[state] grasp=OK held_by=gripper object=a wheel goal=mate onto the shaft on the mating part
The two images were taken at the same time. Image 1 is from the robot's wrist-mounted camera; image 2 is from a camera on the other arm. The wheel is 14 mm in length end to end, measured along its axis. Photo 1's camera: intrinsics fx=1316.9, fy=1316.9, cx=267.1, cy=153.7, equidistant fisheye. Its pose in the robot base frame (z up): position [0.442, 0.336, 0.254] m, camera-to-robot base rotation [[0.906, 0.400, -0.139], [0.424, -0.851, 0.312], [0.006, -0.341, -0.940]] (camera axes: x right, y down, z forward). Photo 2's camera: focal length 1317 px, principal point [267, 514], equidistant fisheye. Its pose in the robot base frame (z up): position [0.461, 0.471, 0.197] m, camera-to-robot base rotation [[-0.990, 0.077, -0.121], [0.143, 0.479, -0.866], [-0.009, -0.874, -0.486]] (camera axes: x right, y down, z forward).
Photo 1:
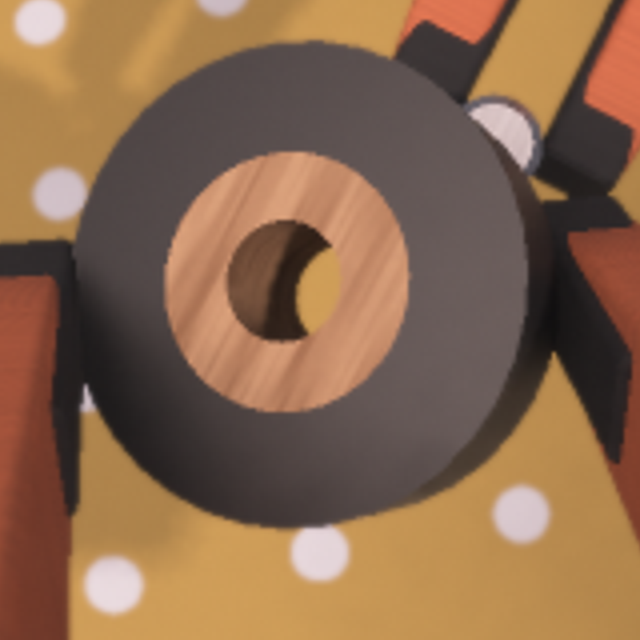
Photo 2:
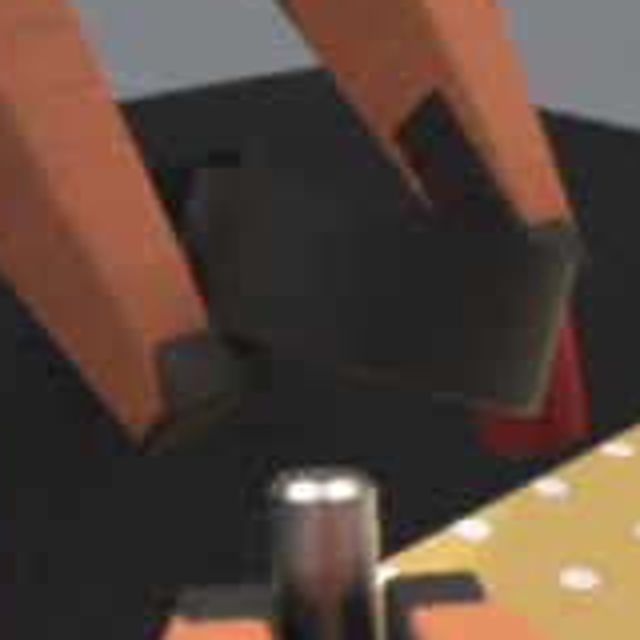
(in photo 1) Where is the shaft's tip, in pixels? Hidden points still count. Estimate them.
[494, 142]

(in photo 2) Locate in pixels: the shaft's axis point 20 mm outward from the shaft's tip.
[309, 222]

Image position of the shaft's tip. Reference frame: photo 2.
[320, 475]

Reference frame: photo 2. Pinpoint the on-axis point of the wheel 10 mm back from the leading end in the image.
[375, 263]

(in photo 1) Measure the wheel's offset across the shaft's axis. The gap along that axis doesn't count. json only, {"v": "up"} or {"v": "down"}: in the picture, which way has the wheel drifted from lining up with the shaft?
{"v": "down"}

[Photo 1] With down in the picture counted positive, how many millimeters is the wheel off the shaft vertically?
13.1 mm

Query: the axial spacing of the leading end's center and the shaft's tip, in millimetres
6.6

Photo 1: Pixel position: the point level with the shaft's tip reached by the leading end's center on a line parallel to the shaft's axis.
[351, 295]

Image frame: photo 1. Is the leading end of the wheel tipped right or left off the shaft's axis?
Right

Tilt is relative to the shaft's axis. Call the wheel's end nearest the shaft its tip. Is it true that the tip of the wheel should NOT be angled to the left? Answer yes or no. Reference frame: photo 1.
no

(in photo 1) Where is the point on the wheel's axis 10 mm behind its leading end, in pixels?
[304, 286]

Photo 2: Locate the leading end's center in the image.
[349, 369]

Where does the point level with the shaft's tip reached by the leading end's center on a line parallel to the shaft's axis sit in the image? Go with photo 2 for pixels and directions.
[352, 439]

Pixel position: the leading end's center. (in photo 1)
[347, 297]

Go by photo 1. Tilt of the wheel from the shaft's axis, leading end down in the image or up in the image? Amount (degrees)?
6° down

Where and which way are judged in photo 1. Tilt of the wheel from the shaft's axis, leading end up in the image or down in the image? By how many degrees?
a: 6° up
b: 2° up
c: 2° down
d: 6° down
d

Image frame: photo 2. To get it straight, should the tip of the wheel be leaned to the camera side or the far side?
Lean it 4° to the far side.

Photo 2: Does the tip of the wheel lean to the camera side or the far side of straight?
It leans to the camera side, by 4°.
